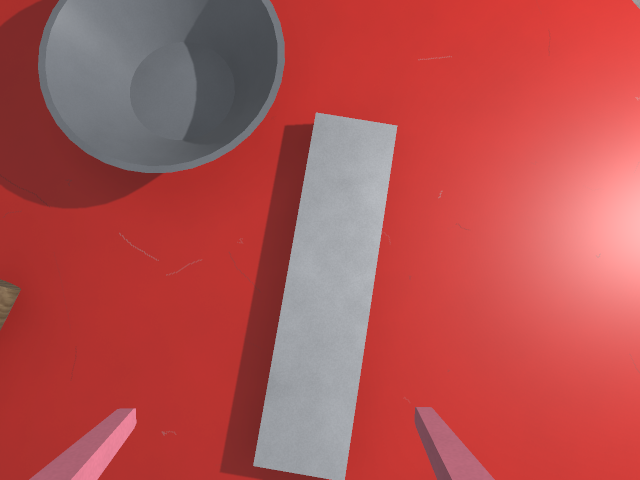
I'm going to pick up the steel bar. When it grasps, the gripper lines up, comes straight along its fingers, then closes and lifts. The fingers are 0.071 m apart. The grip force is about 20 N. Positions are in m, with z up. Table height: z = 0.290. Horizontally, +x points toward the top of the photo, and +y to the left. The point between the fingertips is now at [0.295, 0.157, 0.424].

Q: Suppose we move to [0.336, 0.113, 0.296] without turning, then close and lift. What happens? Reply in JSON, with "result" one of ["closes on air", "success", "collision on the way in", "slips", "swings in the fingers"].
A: {"result": "collision on the way in"}

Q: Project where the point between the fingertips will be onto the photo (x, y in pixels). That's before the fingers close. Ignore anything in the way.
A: [378, 286]

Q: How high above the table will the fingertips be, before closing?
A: 0.006 m
